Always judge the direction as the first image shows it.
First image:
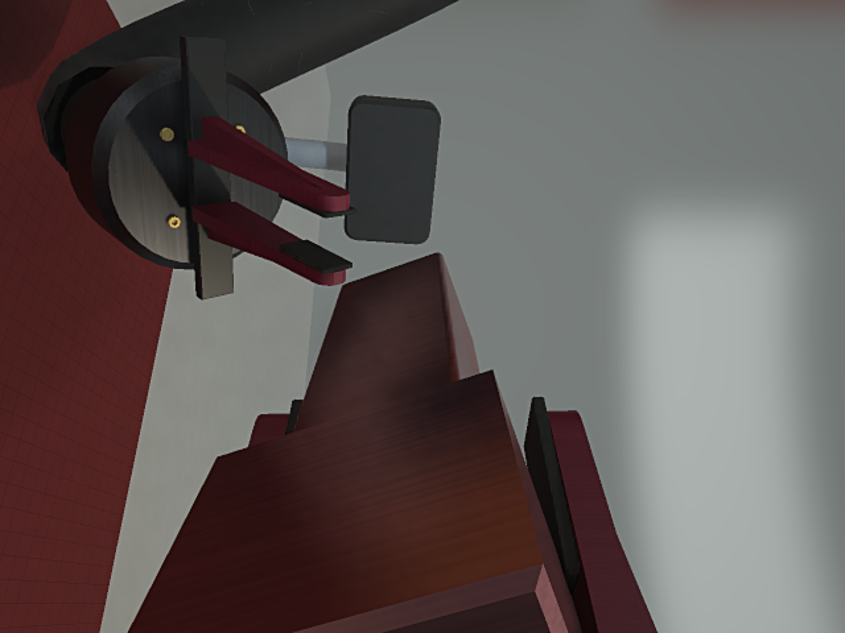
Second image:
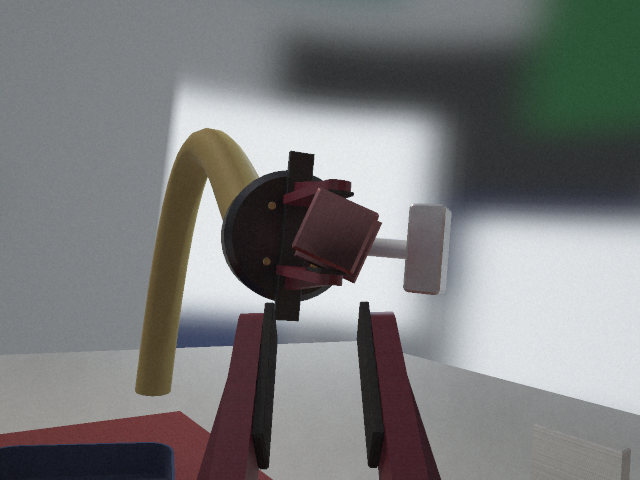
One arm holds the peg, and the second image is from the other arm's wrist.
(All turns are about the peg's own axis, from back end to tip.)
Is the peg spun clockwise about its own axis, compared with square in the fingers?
no
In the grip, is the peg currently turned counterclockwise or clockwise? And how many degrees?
counterclockwise, 19.2°
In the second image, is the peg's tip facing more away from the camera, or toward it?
toward
